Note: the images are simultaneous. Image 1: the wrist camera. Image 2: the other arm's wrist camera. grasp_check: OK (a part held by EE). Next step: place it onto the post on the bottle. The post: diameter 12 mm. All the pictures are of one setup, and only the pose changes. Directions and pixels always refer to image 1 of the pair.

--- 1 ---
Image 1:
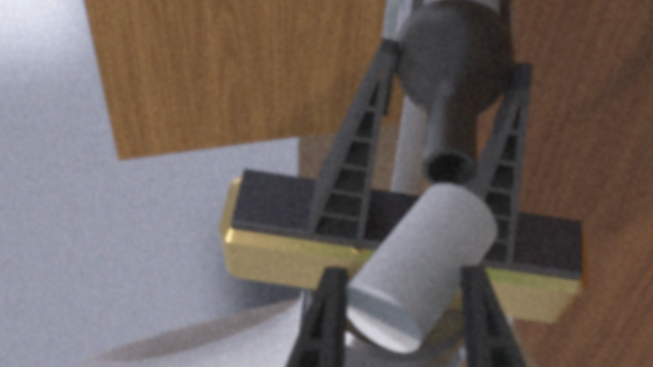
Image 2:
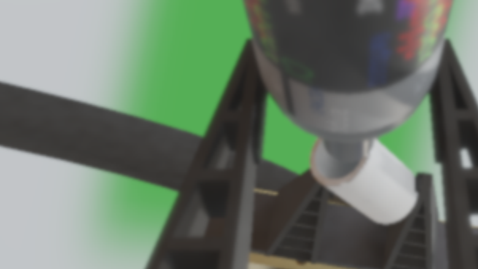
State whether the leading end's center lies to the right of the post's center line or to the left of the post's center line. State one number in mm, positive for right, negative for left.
2

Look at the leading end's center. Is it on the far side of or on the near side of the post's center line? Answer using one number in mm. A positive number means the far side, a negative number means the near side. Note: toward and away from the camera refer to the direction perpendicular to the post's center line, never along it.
-1

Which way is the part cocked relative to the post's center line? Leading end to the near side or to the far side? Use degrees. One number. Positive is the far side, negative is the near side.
-1

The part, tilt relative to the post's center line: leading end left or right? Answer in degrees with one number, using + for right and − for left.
28

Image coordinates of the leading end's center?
(459, 216)

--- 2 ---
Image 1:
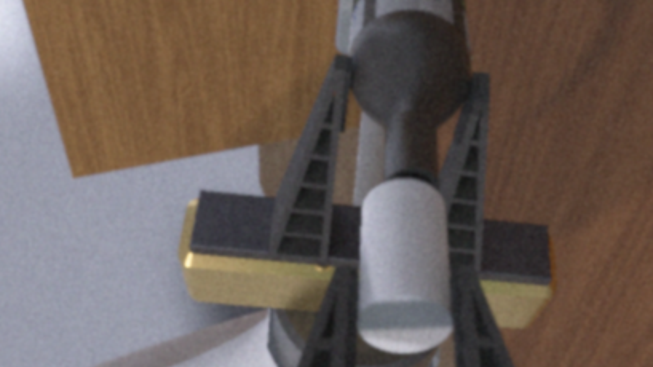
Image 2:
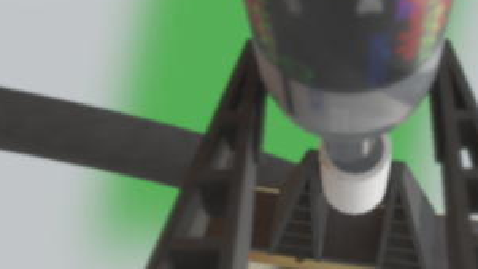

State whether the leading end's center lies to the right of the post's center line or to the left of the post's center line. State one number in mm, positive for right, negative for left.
-2

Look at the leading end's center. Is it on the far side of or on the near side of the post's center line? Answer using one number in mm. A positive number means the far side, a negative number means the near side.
0

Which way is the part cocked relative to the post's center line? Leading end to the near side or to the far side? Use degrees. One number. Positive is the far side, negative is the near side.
0

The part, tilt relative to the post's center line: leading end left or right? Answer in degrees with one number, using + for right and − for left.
0

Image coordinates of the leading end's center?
(403, 209)

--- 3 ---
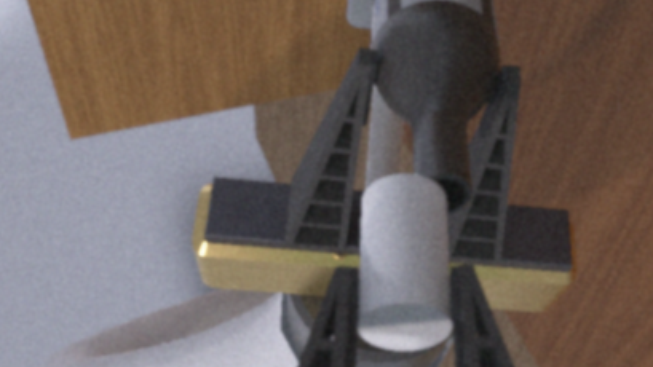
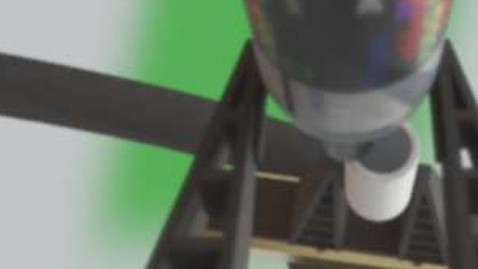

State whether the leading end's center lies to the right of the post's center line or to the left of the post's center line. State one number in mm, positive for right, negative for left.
-8

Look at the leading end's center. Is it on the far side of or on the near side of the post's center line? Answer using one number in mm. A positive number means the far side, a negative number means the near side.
0

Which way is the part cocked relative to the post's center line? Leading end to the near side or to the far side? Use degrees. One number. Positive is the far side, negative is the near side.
-3

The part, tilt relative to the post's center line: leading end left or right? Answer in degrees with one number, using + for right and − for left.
0

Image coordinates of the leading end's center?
(404, 200)
